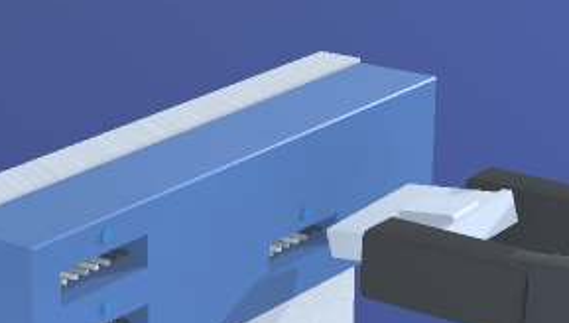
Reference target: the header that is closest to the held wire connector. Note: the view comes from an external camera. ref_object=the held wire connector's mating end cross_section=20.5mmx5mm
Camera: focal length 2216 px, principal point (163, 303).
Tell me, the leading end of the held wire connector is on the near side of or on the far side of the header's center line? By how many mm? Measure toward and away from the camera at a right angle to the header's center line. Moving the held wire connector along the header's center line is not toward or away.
7.0 mm to the far side

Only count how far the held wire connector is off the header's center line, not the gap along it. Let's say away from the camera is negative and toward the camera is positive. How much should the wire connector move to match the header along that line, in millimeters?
+7.0 mm

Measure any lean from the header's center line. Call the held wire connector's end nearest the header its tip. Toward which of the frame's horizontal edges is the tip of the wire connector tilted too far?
Toward the bottom edge

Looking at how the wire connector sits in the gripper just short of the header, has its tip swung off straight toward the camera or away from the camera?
Its tip has swung 15° away from the camera.

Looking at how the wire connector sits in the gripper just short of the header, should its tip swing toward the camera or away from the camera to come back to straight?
Its tip should swing 15° toward the camera.

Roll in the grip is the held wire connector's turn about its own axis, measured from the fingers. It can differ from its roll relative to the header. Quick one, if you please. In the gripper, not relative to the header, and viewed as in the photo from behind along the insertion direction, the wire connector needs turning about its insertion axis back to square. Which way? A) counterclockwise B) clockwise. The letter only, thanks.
B

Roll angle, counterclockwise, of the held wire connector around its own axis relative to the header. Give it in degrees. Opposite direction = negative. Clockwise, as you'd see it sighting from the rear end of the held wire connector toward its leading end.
9
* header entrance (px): (304, 243)
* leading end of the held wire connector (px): (369, 219)
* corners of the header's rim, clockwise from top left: (269, 245), (338, 212), (337, 241), (269, 275)
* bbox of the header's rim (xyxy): [269, 212, 338, 275]
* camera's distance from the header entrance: 37.2 cm
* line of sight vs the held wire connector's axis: 46°
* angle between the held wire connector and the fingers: 16°

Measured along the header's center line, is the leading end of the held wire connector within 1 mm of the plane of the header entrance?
no
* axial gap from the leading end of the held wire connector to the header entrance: 7.2 mm
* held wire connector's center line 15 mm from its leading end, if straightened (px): (447, 237)
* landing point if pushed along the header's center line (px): (333, 211)
